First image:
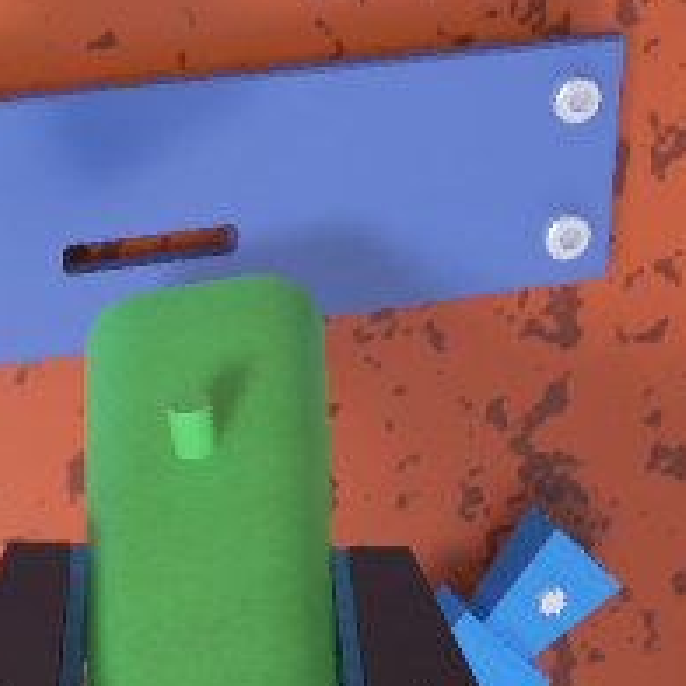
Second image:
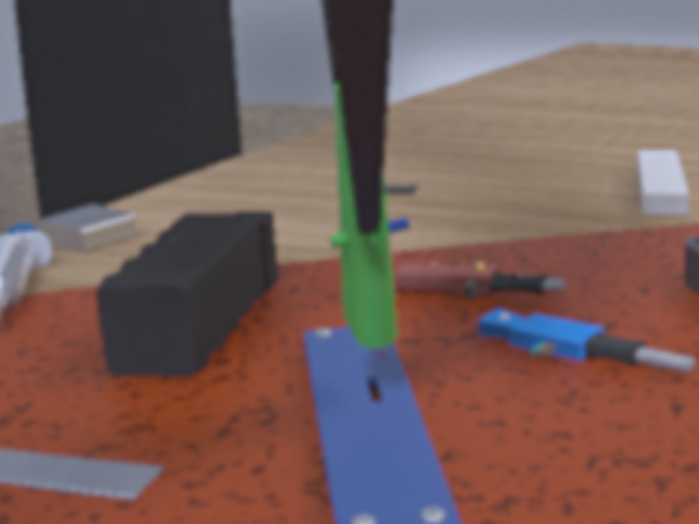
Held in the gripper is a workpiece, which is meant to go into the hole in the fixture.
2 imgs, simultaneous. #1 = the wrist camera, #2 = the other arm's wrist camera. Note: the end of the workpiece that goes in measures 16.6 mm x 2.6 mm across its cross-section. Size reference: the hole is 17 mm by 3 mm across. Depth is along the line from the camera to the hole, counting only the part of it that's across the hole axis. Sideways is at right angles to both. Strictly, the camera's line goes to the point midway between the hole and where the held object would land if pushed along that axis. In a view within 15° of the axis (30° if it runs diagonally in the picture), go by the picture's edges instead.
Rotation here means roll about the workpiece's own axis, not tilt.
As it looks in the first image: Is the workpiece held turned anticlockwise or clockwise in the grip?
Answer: anticlockwise
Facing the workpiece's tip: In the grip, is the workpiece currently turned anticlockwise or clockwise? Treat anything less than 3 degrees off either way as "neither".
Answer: clockwise
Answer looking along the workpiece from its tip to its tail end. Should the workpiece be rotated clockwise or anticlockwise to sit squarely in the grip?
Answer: anticlockwise
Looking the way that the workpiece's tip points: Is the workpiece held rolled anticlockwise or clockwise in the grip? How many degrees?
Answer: 11 degrees anticlockwise
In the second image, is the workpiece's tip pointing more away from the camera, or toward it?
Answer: away
